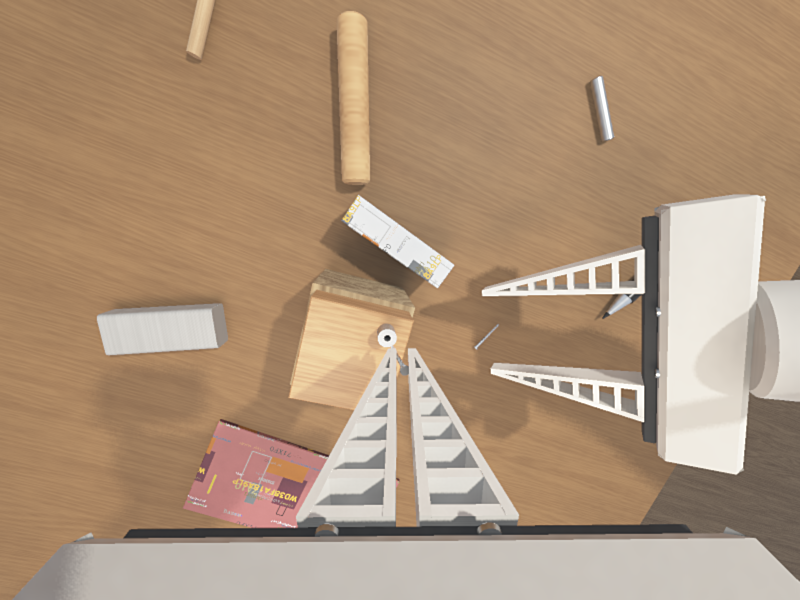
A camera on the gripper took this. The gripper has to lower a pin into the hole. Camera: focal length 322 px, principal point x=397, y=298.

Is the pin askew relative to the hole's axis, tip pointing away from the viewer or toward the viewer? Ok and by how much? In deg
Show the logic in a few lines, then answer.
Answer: Tip at x=391, y=345
30 mm back along its center line: x=404, y=370
If it were straight, that would be at x=397, y=370
The difference has a component of 1.7 px away from the viewer
At about 2.11 px/mm, that's 1.7 / 2.11 = 0.8 mm
Its back end leans asin(0.8 / 30) = 2° that way, so its tip points toward the viewer
So: Toward, 2°

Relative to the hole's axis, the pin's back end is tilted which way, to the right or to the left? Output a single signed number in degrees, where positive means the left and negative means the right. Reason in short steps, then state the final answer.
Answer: Tip at x=391, y=345
30 mm back along its center line: x=404, y=370
If it were straight, that would be at x=397, y=370
The difference has a component of 7.7 px to the right
At about 2.29 px/mm, that's 7.7 / 2.29 = 3.4 mm
Its back end leans asin(3.4 / 30) = 7° that way, so its tip points to the left
So: -7

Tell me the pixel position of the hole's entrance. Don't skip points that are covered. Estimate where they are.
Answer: x=387, y=338

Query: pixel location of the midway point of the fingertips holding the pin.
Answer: x=402, y=357

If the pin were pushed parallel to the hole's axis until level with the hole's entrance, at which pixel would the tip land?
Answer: x=390, y=339

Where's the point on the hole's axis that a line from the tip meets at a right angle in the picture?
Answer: x=388, y=345
